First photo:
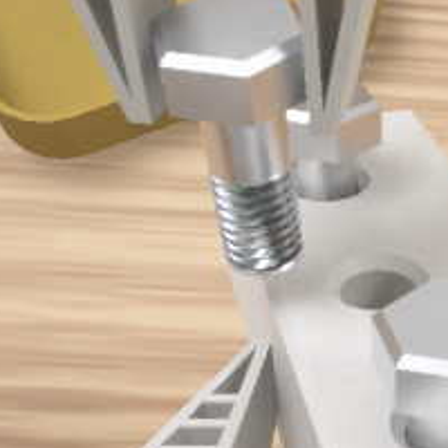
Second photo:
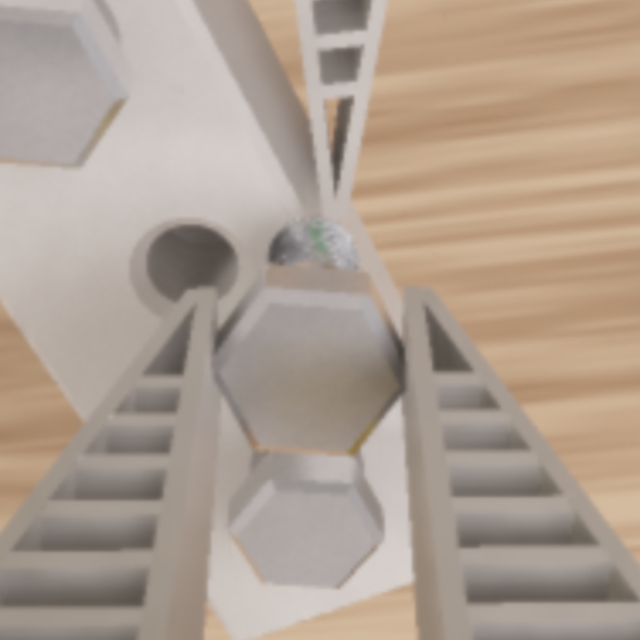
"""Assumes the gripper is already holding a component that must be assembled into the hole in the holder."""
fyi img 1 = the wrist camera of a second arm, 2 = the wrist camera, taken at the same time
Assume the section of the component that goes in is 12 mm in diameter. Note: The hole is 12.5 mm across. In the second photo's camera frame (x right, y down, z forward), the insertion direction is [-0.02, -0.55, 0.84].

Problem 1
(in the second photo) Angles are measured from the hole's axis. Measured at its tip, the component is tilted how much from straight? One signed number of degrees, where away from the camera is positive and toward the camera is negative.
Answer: +9°
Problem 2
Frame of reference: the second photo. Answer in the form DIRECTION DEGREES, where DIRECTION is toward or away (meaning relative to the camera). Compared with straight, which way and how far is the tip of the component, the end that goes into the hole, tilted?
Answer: away 9
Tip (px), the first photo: [264, 252]
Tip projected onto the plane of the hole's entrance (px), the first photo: [268, 293]
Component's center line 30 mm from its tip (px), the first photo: [236, 70]
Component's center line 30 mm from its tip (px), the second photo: [310, 355]
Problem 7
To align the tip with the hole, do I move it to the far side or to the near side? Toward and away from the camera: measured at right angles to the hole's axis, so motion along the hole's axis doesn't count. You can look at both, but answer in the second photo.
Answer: Far side
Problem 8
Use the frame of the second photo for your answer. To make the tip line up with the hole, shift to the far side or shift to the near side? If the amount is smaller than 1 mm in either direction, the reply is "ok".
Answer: Far side
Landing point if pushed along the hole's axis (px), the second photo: [313, 231]
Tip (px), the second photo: [312, 258]
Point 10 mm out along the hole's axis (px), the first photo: [377, 225]
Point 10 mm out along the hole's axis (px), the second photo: [185, 311]
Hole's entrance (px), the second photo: [191, 273]
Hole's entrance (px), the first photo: [378, 280]
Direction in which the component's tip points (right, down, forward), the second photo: [-0.01, -0.42, 0.91]
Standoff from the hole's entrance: 7 mm
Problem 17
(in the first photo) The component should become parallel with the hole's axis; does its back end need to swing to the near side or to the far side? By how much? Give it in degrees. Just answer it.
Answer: Far side, 8 degrees
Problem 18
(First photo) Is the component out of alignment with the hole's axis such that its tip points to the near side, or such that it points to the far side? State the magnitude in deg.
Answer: Far side, 8 degrees
